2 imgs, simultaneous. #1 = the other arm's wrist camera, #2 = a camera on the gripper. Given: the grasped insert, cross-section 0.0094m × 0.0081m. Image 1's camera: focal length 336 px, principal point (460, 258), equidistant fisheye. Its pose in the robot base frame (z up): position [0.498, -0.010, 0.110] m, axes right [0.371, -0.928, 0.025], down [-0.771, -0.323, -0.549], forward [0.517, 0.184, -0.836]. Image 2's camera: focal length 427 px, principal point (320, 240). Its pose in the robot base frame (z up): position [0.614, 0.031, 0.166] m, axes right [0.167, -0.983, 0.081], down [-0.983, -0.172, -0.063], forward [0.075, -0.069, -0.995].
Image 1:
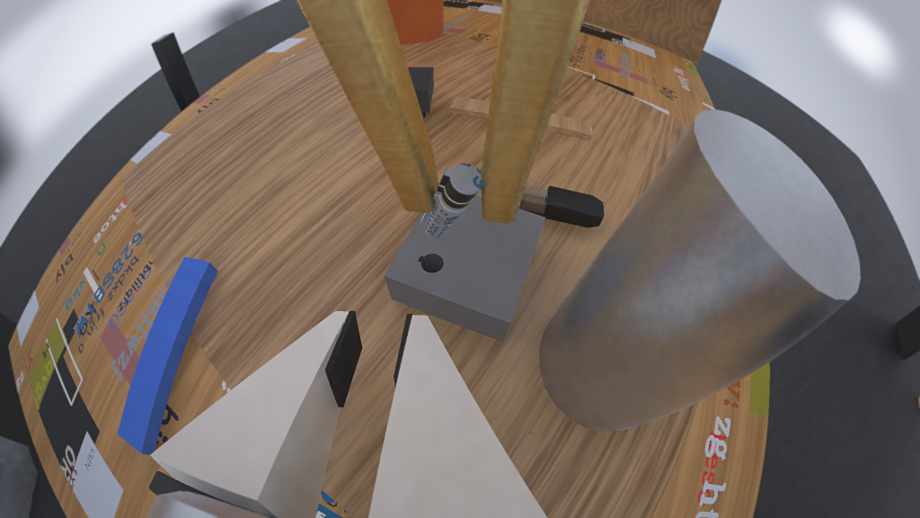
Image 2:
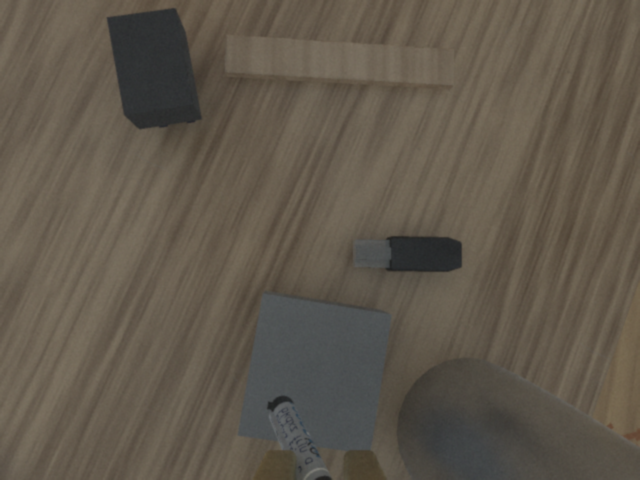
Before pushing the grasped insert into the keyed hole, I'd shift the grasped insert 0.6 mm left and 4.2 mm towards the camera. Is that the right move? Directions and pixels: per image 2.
Not yet. That move goes the wrong way. Swing the grasped insert's tail end 17.3° left and 19.7° towards the camera, pivoting on its tip. Turn it 9.8° clockwise, as seen from its tail end. Shift the grasped insert 0.6 mm left and 4.2 mm away from the camera. Then guide it straight in.
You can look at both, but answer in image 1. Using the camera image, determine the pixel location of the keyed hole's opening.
(432, 263)
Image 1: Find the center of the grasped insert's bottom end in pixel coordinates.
(435, 227)
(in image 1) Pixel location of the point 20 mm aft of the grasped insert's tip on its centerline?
(446, 209)
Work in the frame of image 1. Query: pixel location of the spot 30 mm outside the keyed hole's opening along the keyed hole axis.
(428, 212)
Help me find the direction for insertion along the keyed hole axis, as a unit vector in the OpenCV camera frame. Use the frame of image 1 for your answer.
[-0.03, 0.55, 0.84]
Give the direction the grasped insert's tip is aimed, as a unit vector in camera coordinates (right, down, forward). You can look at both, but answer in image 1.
[-0.24, 0.17, 0.95]
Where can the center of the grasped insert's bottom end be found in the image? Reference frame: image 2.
(284, 411)
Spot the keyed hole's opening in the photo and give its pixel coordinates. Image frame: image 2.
(282, 407)
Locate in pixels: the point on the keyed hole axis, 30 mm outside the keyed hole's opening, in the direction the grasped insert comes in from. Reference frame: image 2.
(282, 439)
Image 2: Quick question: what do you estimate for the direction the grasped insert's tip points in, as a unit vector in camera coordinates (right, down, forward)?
[-0.37, -0.27, 0.89]
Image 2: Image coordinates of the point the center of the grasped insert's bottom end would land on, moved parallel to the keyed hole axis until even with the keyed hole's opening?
(284, 396)
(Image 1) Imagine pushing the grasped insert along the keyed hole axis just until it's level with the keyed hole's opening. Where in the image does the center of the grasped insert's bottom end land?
(436, 254)
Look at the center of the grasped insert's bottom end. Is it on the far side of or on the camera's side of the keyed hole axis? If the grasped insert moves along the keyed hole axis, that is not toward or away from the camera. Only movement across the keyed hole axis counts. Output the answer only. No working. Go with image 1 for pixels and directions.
far side
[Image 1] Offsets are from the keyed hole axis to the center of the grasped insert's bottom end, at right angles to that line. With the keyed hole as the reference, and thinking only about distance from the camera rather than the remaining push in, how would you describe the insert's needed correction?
Closer to the camera
